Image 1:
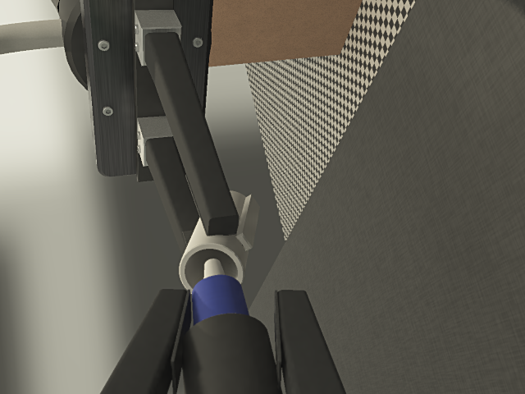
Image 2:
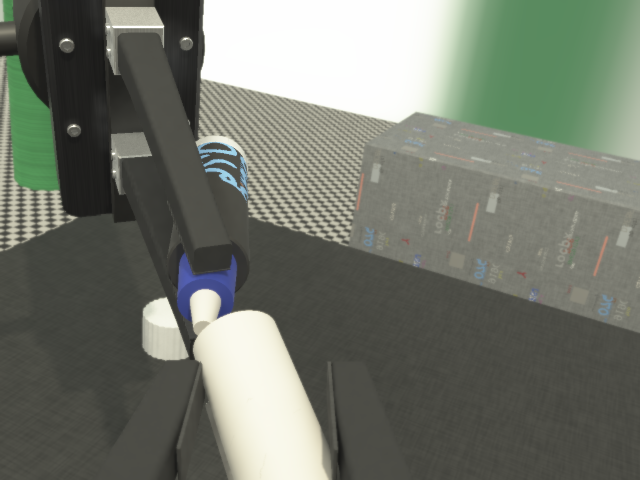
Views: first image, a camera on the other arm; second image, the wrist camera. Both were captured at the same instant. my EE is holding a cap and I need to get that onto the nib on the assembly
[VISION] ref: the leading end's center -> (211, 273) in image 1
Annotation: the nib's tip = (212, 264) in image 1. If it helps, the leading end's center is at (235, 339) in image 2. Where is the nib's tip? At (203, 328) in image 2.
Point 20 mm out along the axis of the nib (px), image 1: (205, 220)
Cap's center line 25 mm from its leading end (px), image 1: (221, 239)
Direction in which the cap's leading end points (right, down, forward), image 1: [-0.07, 0.34, -0.94]
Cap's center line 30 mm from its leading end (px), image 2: (278, 453)
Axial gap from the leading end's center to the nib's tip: 4 mm
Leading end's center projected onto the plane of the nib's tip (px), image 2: (235, 329)
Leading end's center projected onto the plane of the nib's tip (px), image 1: (212, 282)

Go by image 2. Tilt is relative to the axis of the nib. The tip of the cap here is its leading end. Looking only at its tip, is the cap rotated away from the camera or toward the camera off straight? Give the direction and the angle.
Toward the camera, 15°

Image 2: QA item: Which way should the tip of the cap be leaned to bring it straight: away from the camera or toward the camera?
The tip should be leaned 15° away from the camera.

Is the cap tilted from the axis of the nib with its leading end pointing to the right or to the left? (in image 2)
Left

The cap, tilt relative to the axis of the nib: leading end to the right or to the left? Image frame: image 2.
Left

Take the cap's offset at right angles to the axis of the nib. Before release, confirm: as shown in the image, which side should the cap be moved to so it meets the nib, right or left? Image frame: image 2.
Left

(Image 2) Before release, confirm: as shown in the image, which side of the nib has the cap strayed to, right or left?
Right

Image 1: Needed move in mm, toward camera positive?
7 mm

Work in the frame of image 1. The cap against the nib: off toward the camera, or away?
away
